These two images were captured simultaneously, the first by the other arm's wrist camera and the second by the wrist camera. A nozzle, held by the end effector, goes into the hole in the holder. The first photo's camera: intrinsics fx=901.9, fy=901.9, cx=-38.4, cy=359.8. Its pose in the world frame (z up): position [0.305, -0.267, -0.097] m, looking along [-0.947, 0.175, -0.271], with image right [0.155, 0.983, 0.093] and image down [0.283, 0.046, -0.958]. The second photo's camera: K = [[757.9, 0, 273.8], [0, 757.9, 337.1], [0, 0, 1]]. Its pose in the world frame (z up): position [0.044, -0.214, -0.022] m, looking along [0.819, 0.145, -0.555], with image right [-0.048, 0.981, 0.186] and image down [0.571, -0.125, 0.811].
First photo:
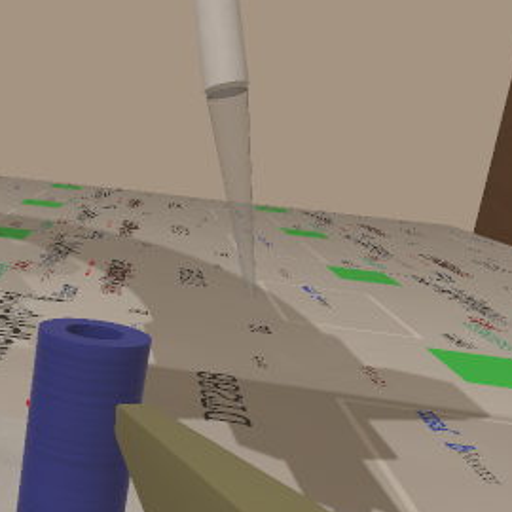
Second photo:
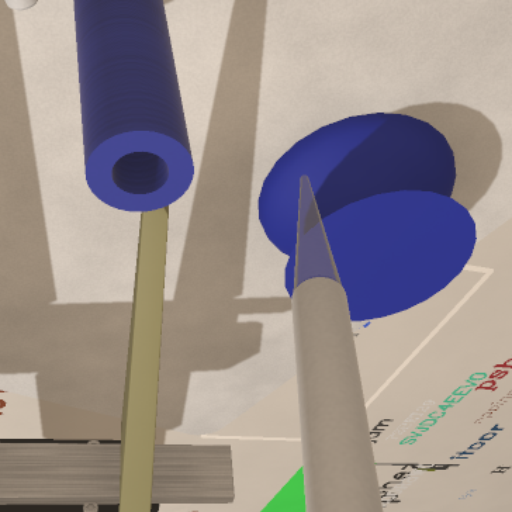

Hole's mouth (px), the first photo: (94, 331)
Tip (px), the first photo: (251, 298)
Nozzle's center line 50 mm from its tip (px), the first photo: (220, 38)
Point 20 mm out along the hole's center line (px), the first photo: (109, 224)
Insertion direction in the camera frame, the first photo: [-0.09, 0.96, 0.27]
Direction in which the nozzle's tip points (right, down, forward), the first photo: [0.12, 0.99, 0.01]
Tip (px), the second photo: (304, 178)
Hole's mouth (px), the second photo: (140, 173)
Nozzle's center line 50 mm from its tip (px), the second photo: (323, 339)
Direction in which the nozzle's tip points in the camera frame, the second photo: [-0.02, -0.62, 0.79]
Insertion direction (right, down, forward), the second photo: [-0.19, -0.81, 0.55]
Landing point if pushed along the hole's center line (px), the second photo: (296, 151)
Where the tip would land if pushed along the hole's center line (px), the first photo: (244, 337)
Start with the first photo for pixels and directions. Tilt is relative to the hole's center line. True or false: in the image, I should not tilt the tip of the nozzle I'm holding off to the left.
False
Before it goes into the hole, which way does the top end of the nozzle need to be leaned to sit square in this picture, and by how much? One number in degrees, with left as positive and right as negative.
-16°
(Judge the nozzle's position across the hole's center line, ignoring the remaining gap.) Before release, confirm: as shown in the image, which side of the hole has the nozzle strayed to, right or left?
Right
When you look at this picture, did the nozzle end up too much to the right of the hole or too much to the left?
right
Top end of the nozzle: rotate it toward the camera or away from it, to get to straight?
Toward
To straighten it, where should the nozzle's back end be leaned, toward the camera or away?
It should be leaned toward the camera.
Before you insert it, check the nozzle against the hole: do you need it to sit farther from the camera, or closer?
Closer
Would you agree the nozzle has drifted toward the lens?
No
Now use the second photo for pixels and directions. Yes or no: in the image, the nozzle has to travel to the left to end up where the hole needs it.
Yes
